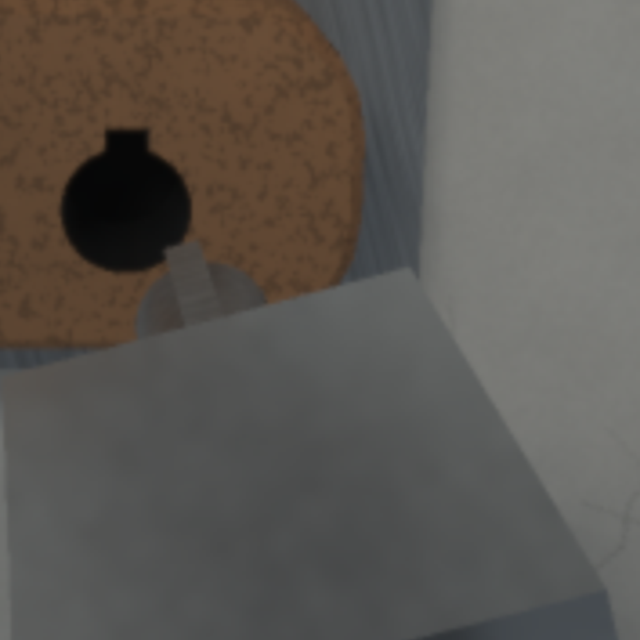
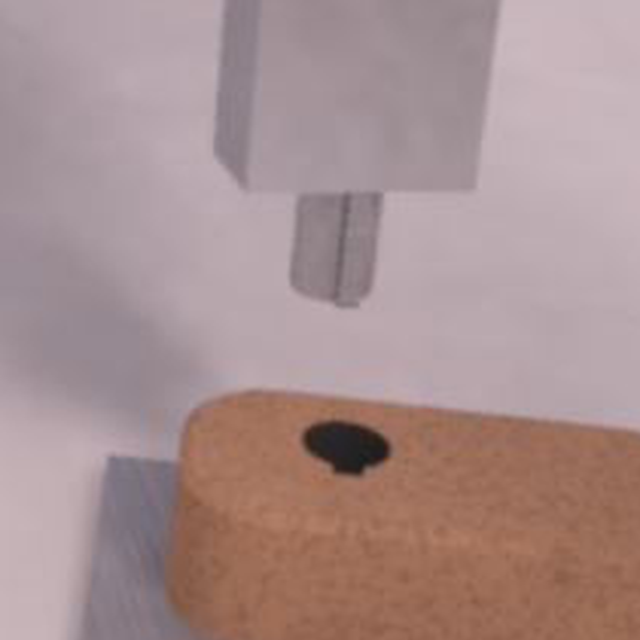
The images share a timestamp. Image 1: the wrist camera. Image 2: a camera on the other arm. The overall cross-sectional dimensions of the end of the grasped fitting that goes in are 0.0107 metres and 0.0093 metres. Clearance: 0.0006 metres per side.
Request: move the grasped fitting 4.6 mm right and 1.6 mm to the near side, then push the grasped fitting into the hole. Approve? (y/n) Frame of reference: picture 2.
No. Tilt the grasped fitting's tail end 3 deg right and 4 deg to the near side, pivoting on its leading end. Twist it 16 deg clockwise, as seen from its tail end. Then make that move, and guide it straight in.
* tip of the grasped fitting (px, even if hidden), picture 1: (202, 321)
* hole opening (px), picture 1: (125, 210)
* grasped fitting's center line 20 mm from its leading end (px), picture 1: (247, 473)
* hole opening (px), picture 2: (346, 444)
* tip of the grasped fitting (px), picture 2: (330, 287)
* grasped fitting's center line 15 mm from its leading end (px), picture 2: (344, 156)
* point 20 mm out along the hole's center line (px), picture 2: (374, 288)
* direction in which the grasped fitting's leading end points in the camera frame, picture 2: [-0.10, 0.90, 0.43]
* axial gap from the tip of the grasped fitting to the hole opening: 18.4 mm
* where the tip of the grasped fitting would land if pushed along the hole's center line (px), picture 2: (307, 430)
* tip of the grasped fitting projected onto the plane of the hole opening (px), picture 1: (181, 236)
